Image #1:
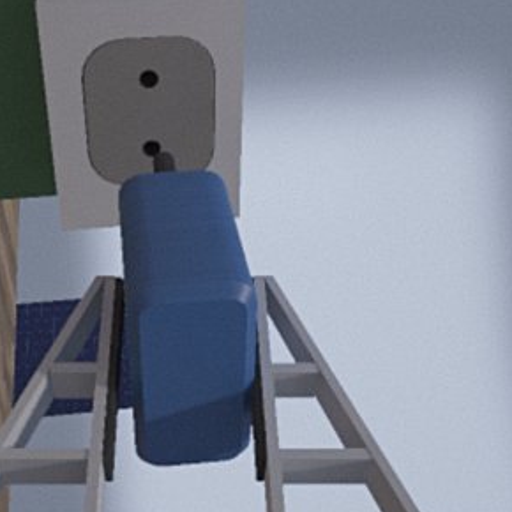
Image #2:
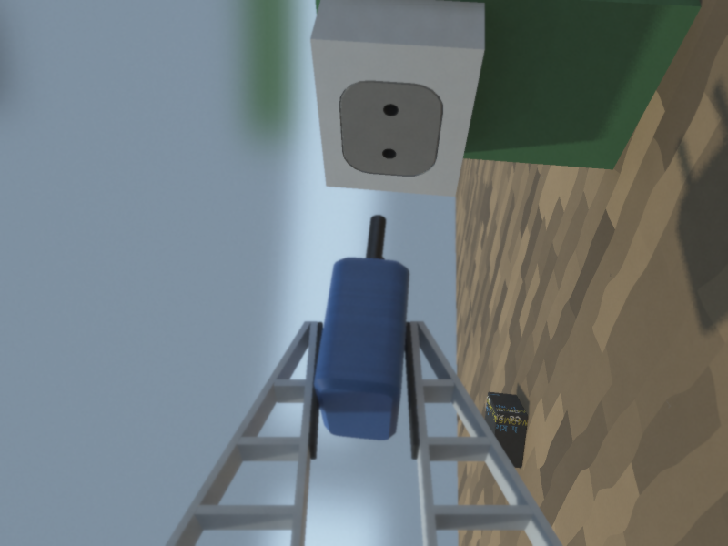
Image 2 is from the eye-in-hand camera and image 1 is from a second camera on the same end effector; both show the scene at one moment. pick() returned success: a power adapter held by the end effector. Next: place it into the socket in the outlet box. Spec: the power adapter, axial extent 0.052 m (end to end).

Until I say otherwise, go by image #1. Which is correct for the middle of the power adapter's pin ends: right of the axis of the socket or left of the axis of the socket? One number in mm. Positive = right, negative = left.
-0.2

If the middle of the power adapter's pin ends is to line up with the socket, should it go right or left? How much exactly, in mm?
right, 0.2 mm

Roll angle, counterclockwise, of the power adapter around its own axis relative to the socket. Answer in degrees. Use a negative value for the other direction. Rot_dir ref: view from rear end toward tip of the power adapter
0.0

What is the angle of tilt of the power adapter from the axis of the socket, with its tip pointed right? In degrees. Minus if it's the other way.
0.6
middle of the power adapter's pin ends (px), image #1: (164, 200)
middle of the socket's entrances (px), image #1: (150, 114)
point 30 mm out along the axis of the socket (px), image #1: (161, 176)
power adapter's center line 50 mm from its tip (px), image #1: (192, 378)
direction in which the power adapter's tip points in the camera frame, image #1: [-0.11, -0.55, 0.83]
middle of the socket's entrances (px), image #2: (389, 133)
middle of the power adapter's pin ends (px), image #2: (378, 239)
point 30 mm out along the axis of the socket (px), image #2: (380, 204)
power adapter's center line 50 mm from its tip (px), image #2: (359, 408)
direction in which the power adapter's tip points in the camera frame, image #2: [0.11, -0.84, 0.54]
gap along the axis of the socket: 41.7 mm
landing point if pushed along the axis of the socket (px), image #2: (391, 135)
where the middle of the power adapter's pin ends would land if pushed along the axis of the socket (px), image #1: (148, 110)

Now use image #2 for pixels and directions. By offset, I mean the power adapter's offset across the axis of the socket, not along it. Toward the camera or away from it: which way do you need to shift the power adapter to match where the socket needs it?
Toward

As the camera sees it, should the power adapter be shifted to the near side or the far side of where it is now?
the near side
